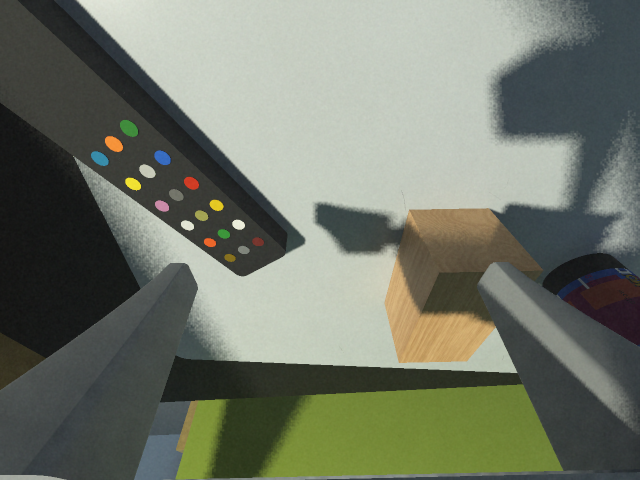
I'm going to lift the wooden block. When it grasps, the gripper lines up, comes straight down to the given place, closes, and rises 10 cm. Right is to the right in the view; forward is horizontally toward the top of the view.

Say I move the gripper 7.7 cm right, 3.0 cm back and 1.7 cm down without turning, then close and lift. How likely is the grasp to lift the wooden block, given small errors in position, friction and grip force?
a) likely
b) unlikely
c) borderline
c

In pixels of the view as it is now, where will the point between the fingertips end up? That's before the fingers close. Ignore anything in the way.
[487, 286]

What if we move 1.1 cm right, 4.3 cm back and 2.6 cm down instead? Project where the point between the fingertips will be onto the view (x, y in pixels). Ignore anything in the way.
[351, 290]

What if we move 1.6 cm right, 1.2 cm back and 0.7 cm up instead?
[381, 308]

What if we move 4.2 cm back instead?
[335, 331]

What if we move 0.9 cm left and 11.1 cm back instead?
[317, 385]
